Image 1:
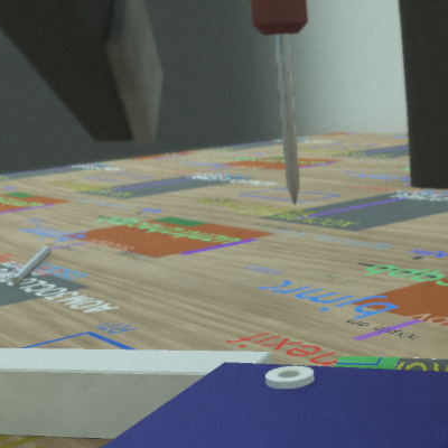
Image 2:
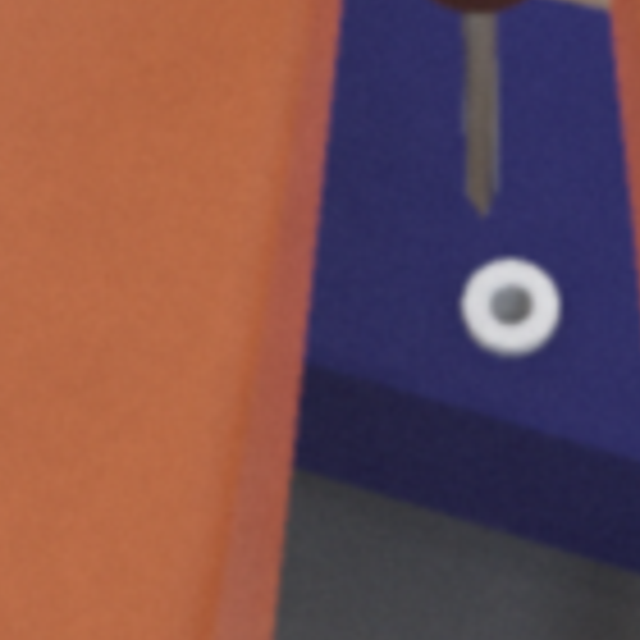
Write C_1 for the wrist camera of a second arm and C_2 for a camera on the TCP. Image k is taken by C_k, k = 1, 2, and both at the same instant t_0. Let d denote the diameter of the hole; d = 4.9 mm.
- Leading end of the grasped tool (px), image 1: [294, 204]
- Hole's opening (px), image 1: [289, 373]
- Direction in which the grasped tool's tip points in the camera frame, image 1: [0.06, 0.96, 0.29]
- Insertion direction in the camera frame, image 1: [0.07, 0.96, 0.28]
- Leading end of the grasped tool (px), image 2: [482, 215]
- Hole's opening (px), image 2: [510, 303]
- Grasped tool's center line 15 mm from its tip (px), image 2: [481, 118]
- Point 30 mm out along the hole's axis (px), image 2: [513, 142]
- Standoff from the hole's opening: 34 mm
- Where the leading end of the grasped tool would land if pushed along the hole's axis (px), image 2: [483, 397]
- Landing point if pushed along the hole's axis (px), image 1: [308, 357]

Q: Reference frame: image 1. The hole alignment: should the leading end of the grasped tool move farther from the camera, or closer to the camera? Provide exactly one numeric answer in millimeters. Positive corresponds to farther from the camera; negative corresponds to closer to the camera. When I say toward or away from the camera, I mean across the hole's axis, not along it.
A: -10

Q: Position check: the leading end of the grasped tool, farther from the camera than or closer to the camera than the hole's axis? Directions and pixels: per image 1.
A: Farther

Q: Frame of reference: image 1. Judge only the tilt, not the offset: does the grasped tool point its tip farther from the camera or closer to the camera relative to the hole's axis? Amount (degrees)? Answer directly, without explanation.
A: 0°

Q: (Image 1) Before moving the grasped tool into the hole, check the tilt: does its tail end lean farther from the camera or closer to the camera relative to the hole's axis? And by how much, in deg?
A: 0°
